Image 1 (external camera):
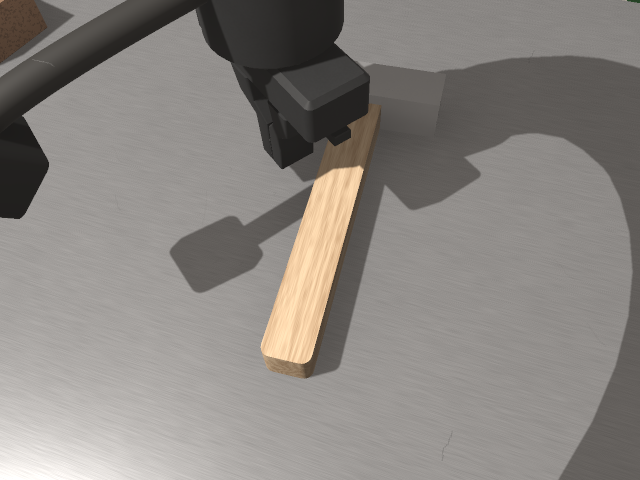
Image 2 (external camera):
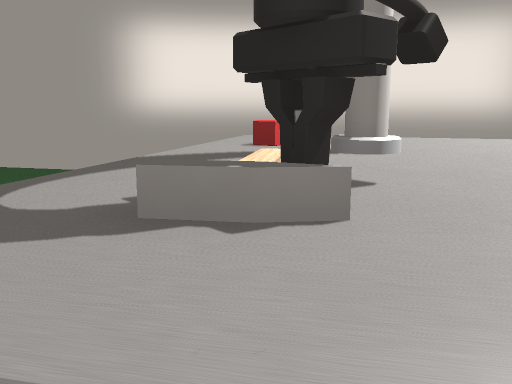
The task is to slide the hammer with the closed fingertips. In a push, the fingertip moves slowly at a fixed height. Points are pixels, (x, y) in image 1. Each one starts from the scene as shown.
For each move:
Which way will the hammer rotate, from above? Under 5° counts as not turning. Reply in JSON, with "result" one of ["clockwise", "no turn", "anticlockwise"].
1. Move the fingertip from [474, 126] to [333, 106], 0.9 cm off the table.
{"result": "no turn"}
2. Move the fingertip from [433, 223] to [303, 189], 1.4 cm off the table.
{"result": "clockwise"}
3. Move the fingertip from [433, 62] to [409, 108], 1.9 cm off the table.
{"result": "clockwise"}
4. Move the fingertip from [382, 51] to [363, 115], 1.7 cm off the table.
{"result": "no turn"}
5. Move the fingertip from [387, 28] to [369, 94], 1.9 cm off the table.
{"result": "no turn"}
